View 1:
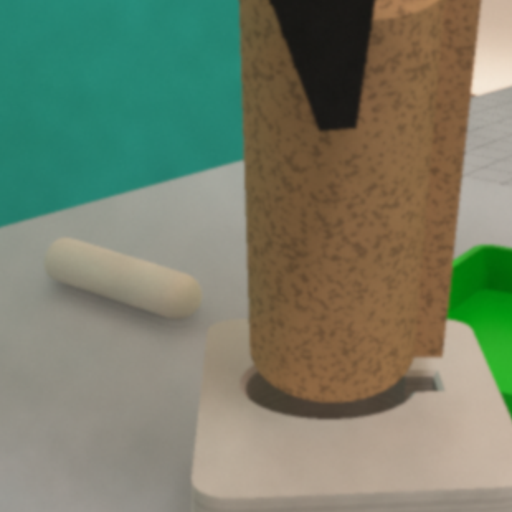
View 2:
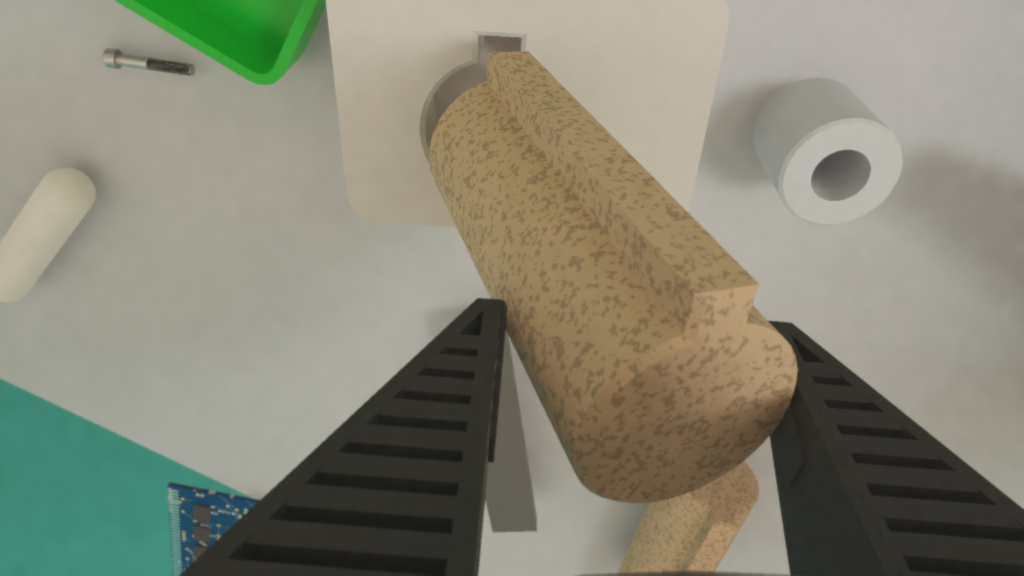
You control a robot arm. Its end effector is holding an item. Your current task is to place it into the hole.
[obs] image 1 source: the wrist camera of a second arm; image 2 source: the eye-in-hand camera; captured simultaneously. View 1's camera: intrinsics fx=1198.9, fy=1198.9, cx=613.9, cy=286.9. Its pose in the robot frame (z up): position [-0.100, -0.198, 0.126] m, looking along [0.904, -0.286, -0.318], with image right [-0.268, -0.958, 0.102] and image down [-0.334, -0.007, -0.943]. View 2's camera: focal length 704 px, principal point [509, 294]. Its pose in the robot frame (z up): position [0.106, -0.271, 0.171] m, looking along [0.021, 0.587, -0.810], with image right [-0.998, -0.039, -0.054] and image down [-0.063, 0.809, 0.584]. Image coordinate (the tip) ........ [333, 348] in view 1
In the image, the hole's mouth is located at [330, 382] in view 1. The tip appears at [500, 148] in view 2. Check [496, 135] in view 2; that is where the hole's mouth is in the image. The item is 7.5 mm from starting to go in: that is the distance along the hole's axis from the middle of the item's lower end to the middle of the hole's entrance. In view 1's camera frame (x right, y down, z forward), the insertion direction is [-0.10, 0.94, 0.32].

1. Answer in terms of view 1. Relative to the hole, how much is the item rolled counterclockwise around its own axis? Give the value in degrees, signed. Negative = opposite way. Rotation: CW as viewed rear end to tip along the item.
-1
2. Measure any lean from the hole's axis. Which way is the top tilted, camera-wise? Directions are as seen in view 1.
Toward the camera.
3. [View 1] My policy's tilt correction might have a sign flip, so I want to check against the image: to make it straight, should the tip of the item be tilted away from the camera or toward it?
The tip should be tilted toward the camera.
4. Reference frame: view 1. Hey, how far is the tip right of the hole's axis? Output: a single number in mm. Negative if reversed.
0.5
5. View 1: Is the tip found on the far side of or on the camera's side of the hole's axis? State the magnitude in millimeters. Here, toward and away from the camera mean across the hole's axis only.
Camera's side, 1.4 mm
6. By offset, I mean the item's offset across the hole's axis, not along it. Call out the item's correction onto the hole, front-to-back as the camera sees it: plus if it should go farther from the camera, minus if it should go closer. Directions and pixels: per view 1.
+1.4 mm
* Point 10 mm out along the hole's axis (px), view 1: [331, 332]
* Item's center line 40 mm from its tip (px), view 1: [339, 171]
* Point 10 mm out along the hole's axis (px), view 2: [493, 155]
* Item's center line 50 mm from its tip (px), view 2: [600, 294]
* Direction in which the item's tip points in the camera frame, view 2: [-0.31, -0.59, 0.75]
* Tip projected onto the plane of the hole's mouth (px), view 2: [503, 133]
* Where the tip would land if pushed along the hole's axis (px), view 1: [332, 385]
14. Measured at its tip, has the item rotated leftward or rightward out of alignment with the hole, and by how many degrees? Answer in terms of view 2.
Leftward, 21°
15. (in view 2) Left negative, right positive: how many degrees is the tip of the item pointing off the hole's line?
-21°
